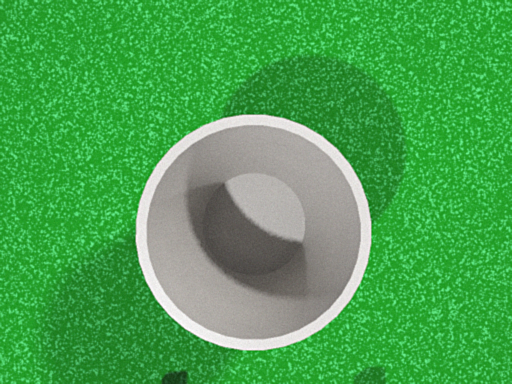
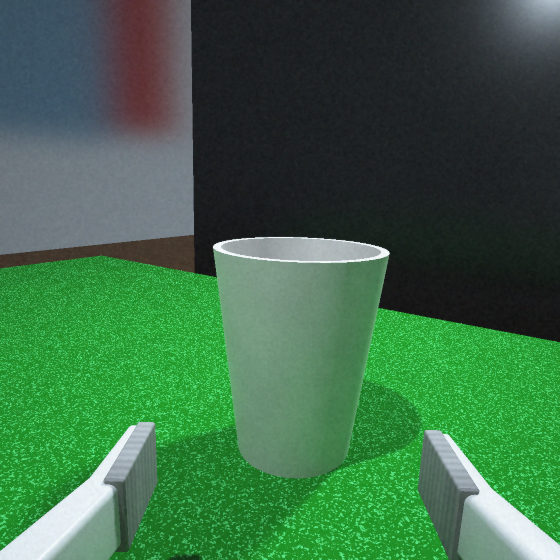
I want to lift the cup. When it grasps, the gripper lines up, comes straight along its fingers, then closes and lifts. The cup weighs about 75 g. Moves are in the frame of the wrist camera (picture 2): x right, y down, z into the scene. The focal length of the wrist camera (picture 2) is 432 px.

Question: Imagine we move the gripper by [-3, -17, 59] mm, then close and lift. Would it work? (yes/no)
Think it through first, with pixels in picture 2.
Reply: Open fingertips: [188, 361] and [370, 366]
Their height above the table: 52 mm
Way in: clear.
The fingers overlap it by 15 mm from their tips.
They meet a corner or a slope.
That's too steep for friction to hold.
Answer: no

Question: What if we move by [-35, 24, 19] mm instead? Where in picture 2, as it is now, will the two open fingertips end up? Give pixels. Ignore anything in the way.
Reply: [72, 500] and [303, 506]

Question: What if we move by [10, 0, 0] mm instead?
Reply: [189, 452] and [451, 459]

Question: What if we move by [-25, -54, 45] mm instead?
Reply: [128, 277] and [324, 282]

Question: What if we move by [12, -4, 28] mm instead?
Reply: [211, 411] and [428, 417]

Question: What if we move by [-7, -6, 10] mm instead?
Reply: [145, 423] and [390, 430]

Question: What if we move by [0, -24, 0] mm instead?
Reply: [156, 373] and [420, 380]

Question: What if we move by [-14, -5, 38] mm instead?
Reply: [149, 402] and [354, 408]

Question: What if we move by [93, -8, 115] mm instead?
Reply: [376, 357] and [517, 361]
